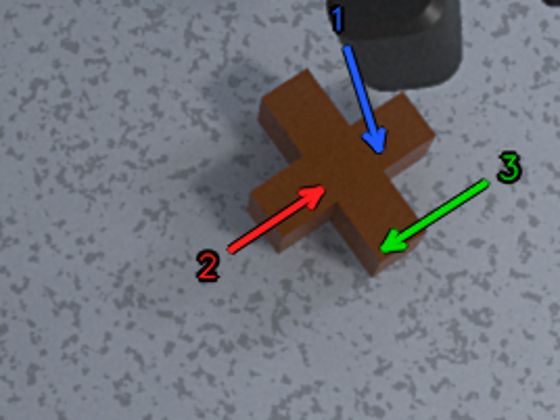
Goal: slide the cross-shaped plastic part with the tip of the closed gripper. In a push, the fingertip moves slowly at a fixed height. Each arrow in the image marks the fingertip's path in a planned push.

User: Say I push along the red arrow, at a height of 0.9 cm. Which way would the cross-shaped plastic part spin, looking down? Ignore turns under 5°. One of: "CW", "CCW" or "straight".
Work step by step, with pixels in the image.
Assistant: The push goes from [231, 249] to [320, 190].
In the image, it goes mostly right.
The center of mass is at [339, 173]. Projected to the push's height, it's at [337, 178].
The push's line passes through the center of mass.
Pushing right, through the center of mass, slides it with almost no turn.
Answer: straight
